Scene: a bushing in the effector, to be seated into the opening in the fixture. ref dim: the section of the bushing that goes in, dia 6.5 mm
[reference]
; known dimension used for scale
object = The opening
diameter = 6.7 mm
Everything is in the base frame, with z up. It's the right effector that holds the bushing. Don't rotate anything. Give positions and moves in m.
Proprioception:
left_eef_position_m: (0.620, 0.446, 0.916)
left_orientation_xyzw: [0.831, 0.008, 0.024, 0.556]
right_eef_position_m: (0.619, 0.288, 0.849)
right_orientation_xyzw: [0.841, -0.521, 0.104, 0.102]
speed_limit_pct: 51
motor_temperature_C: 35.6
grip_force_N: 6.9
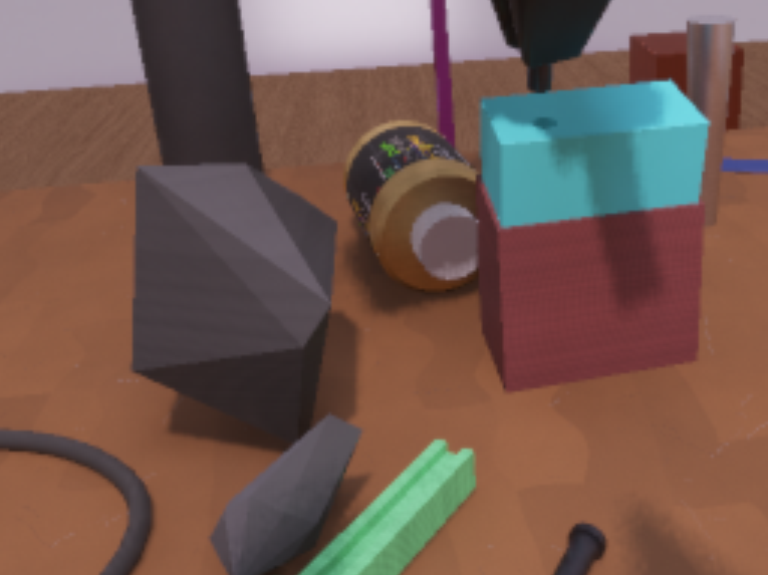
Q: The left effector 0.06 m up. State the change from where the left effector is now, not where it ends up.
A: (0.000, 0.000, 0.060)
